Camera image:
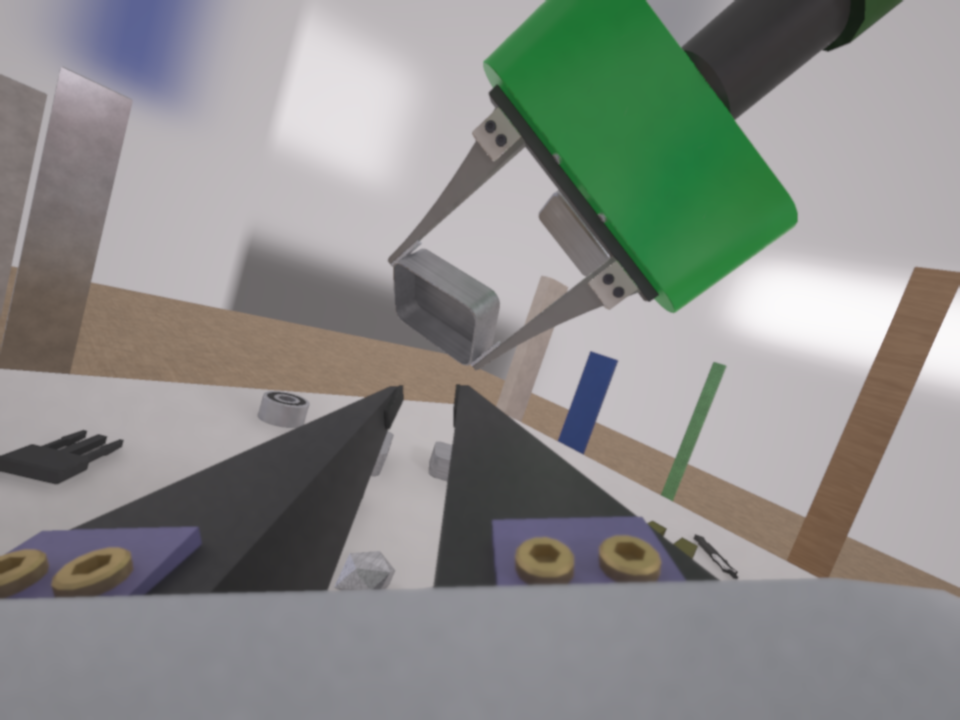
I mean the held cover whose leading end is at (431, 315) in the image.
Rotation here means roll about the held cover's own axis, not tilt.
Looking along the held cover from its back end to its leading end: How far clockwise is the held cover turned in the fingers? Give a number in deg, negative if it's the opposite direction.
28

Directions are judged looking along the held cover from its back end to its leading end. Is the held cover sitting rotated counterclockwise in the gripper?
no

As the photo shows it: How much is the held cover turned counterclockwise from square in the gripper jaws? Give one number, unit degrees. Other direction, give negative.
28

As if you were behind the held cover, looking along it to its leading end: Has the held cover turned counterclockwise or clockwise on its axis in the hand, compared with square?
clockwise
